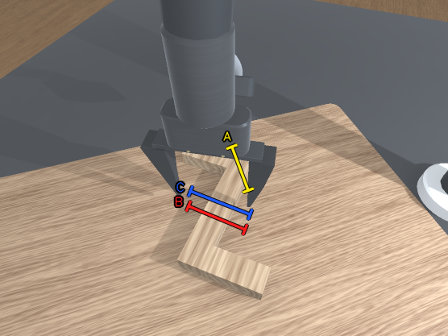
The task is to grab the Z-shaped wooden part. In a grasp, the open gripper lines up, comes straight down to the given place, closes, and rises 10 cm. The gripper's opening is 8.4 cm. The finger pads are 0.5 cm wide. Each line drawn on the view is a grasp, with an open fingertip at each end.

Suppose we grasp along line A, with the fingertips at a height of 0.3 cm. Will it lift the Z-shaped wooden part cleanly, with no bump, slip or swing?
No.
